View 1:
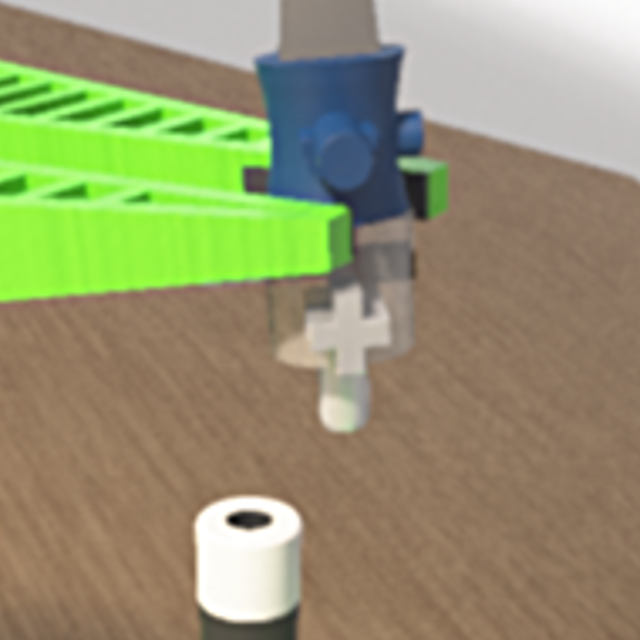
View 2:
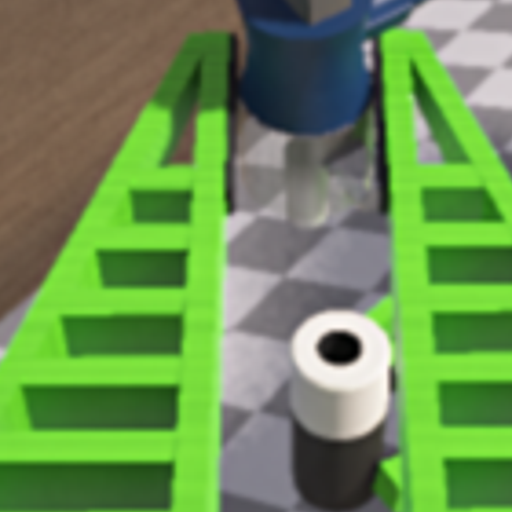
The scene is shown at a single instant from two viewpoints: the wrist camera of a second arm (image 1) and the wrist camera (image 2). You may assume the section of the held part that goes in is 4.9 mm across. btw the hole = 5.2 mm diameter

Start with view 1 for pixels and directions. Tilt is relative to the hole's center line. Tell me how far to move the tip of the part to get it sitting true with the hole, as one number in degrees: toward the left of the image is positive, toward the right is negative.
5°

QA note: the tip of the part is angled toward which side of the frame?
Right

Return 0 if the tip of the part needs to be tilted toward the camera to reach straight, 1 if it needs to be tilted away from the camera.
1

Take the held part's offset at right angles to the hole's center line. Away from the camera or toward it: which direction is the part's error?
Toward the camera.

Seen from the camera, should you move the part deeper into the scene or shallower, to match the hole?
Deeper
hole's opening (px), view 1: (249, 519)
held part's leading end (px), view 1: (345, 424)
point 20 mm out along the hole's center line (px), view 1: (249, 338)
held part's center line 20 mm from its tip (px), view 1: (336, 222)
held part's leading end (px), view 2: (306, 215)
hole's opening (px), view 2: (339, 347)
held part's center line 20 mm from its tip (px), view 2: (305, 93)
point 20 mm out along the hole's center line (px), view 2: (342, 223)
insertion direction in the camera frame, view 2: [0.00, 0.76, 0.65]
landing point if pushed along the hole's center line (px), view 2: (307, 285)
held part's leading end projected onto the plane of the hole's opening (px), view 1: (341, 527)
